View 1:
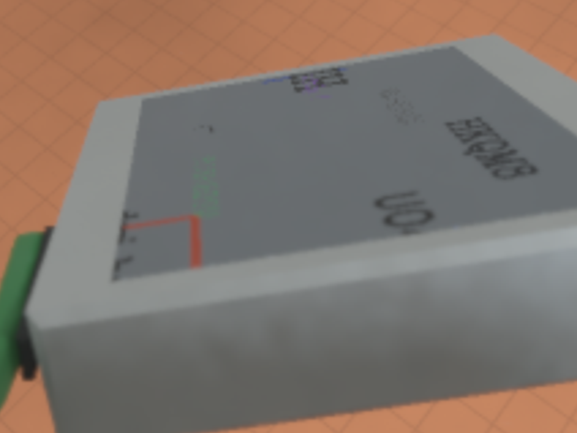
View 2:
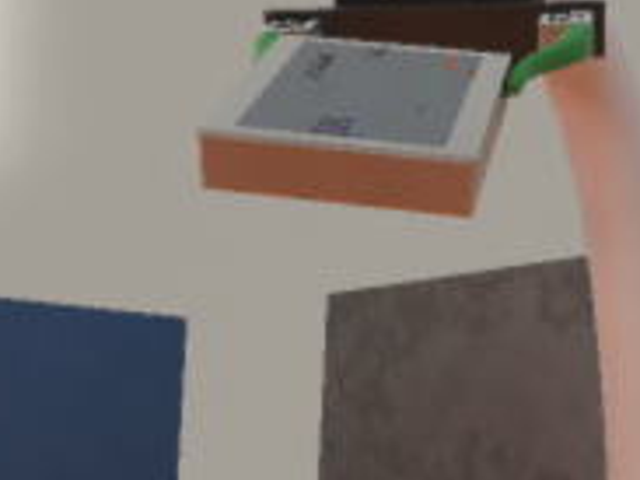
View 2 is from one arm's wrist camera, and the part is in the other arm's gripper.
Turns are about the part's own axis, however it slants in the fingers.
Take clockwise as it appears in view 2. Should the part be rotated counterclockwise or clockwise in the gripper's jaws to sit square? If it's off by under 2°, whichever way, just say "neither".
Counterclockwise
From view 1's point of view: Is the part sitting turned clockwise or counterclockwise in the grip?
Counterclockwise
